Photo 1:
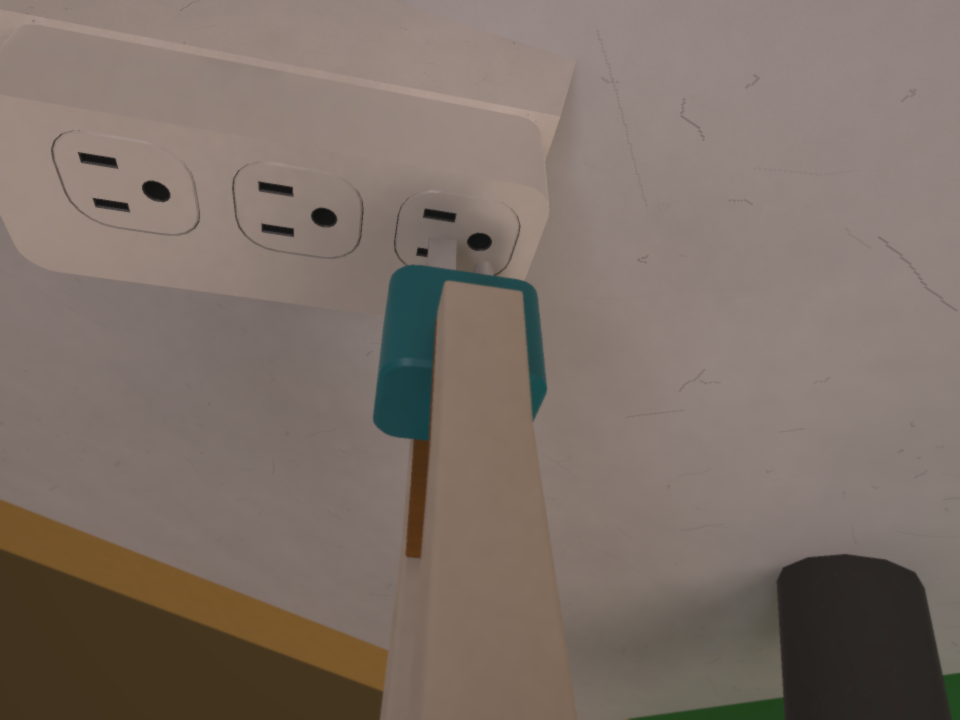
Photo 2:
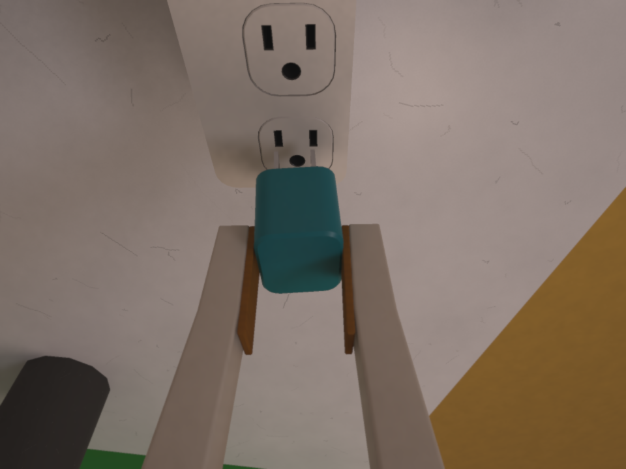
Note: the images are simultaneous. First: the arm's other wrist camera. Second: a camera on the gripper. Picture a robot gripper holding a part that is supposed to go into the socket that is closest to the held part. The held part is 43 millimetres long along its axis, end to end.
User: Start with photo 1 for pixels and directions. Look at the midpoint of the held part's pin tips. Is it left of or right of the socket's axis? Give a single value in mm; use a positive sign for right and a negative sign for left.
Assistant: +1

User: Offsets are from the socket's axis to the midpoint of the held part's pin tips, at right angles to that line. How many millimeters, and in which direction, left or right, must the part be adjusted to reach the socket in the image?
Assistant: 1 mm, left

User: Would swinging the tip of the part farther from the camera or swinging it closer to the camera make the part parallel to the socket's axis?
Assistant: closer

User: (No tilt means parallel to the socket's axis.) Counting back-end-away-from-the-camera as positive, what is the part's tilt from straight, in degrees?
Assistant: -3 degrees

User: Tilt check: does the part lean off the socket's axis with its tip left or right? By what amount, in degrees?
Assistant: 1° left

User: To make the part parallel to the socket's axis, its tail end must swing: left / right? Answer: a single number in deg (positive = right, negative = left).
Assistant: -1

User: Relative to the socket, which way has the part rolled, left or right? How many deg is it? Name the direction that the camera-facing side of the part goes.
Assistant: 0°

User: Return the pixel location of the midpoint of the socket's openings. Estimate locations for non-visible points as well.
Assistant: x=456, y=238

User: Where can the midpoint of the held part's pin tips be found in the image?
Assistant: x=459, y=263

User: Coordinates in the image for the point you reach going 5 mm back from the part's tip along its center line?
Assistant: x=459, y=277

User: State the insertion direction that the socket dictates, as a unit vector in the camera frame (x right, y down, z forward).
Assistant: [0.00, -0.80, 0.61]

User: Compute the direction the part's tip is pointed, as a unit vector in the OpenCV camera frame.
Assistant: [-0.01, -0.76, 0.65]

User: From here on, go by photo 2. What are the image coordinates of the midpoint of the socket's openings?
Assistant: x=296, y=149

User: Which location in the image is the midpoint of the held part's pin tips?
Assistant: x=295, y=167

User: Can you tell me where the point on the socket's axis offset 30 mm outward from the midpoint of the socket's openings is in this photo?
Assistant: x=294, y=210

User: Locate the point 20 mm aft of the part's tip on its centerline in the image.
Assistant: x=297, y=208

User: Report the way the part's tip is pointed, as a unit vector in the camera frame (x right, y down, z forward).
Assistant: [-0.06, -0.80, 0.60]

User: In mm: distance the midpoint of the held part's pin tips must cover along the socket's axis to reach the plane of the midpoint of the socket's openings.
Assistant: 8 mm

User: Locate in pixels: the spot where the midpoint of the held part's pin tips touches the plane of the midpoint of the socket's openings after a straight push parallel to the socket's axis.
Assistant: x=296, y=151

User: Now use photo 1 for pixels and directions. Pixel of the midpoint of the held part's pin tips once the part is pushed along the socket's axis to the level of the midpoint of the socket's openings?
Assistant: x=460, y=239

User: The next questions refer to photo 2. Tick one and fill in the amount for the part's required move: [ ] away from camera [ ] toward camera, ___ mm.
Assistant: Toward camera, 1 mm

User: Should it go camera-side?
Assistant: Yes.
